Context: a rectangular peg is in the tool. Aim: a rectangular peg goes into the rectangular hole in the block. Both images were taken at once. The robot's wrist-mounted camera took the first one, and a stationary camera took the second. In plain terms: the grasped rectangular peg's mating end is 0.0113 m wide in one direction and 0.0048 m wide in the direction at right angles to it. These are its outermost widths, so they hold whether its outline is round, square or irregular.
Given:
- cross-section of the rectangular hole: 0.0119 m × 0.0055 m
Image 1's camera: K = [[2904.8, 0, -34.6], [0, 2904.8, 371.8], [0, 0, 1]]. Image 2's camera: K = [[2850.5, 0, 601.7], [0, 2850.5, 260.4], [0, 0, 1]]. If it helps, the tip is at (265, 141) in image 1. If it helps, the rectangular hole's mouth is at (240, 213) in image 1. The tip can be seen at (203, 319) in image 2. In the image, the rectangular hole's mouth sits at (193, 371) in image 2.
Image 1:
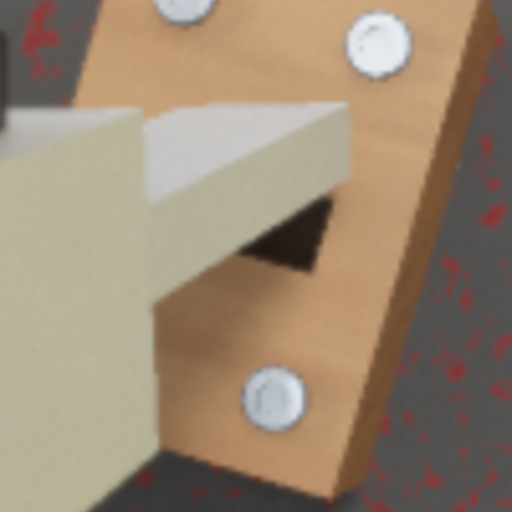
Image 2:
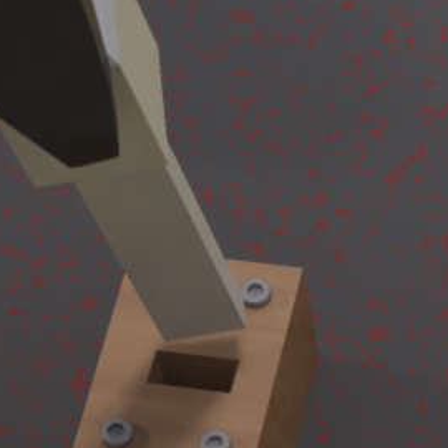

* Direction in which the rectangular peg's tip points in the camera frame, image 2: [0.07, 0.40, 0.91]
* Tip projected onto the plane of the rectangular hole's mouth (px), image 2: (209, 341)
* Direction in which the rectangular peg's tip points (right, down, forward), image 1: [0.31, -0.18, 0.93]
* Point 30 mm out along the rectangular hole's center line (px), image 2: (161, 248)
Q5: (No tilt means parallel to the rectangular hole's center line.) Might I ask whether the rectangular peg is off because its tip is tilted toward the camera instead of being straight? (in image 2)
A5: No
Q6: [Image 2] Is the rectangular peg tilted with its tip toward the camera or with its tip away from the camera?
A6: It's tilted 9° with its tip away from the camera.
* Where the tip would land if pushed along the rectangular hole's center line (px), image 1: (277, 146)
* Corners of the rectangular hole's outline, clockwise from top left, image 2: (155, 349), (239, 360), (230, 393), (146, 383)
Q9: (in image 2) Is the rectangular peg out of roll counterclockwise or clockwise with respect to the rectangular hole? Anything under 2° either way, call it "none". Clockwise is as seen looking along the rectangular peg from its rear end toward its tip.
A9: Counterclockwise
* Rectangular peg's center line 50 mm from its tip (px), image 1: (57, 246)
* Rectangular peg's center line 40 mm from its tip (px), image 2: (138, 195)
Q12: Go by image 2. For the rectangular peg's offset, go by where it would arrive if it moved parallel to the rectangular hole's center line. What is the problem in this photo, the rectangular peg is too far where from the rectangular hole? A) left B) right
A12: B
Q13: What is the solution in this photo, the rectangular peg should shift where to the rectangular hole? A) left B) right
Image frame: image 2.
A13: A
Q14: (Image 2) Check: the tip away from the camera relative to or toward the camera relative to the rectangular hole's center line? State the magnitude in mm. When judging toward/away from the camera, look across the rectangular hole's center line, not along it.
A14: Away, 4 mm
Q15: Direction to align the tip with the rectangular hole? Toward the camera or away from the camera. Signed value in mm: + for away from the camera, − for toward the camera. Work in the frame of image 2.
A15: -4
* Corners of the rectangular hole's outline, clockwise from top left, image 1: (169, 152), (335, 198), (312, 275), (147, 228)
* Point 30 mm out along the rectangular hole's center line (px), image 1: (168, 192)
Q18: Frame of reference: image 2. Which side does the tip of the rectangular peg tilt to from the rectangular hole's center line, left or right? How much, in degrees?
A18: Right, 6°
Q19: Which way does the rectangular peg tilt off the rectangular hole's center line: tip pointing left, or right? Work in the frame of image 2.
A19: Right
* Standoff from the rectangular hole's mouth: 6 mm
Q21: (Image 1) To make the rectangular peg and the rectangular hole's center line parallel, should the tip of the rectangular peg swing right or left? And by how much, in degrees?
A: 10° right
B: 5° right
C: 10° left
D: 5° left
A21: D
